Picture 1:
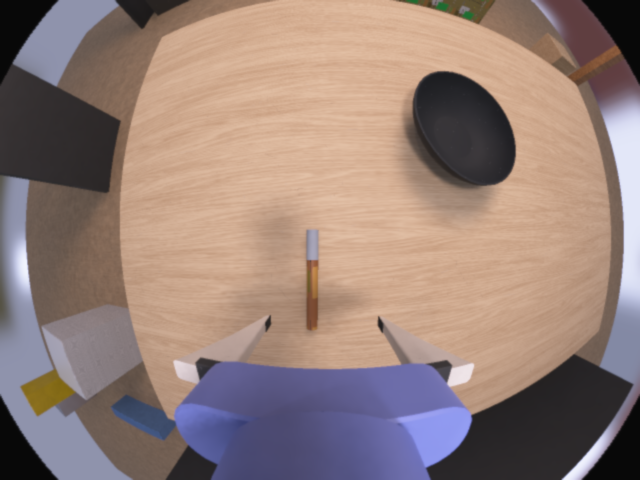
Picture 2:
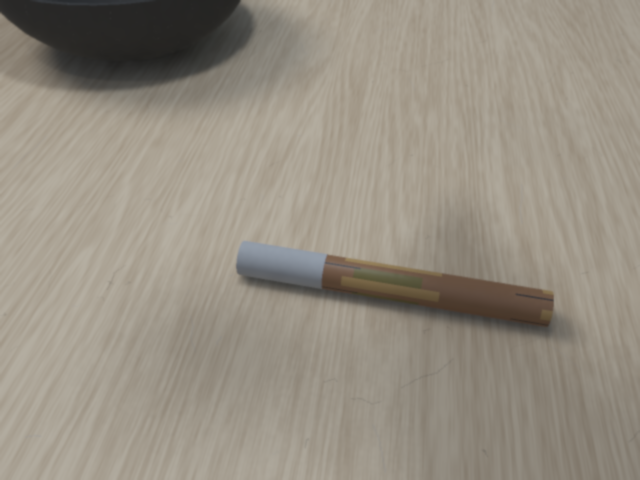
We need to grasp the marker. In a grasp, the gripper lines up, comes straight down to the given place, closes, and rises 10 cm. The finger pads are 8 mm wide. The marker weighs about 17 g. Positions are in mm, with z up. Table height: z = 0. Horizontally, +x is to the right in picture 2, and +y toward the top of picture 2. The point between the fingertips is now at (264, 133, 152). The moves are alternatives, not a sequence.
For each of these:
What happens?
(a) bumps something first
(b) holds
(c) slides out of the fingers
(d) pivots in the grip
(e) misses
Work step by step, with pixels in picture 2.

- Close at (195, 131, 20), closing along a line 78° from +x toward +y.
Open fingertips: (219, 303) and (269, 189)
Their height above the table: 20 mm
Way in: clear.
Between the pads: nothing. They close 3 mm short of it.
Answer: e

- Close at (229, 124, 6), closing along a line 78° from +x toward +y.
Open fingertips: (301, 338) and (337, 220)
Their height above the table: 6 mm
Way in: clear.
The fingers overlap it by 10 mm from their tips.
Width at the pads: 15 mm
Once gripped, the pads press on it head-on.
Weight: about 17 g
Center of mass: (389, 282), 30 mm horizontally from the middle of where it's gripped
The pads can hold that.
Answer: b

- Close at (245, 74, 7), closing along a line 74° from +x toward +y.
Open fingertips: (334, 446) and (380, 292)
Their height above the table: 7 mm
Way in: a finger hits the marker at (377, 275).
Answer: a
